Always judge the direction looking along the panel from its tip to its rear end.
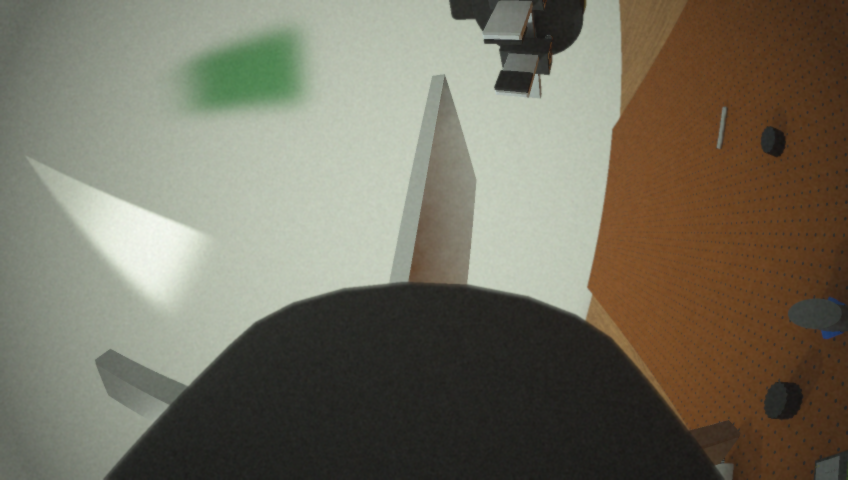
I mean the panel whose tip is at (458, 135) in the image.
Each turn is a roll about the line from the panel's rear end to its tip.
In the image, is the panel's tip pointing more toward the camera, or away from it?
Away

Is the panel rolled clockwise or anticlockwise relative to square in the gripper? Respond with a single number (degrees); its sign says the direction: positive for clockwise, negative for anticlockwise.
19.6

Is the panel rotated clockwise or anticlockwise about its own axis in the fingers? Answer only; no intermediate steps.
Clockwise
